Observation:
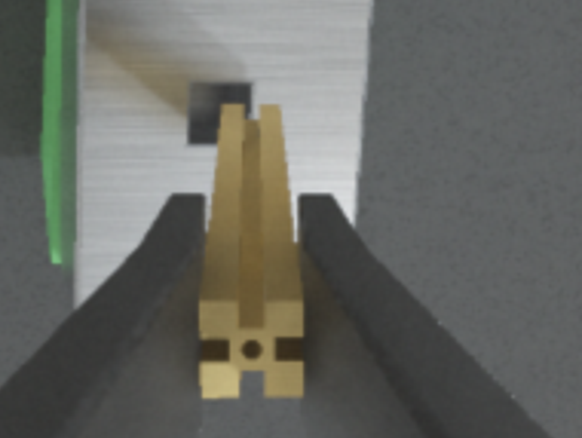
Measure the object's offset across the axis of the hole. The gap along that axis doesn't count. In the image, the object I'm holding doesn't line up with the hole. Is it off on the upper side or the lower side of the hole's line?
lower
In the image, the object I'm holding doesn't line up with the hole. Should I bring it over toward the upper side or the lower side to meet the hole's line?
upper
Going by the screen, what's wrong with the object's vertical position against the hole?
It's low
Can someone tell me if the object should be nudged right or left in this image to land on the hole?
It should be nudged left.
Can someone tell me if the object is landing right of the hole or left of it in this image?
It's landing right of it.
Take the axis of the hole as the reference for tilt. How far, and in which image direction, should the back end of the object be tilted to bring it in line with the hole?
13° to the right
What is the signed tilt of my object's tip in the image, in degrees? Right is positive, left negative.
13°
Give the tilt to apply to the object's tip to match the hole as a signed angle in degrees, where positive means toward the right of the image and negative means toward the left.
-13°
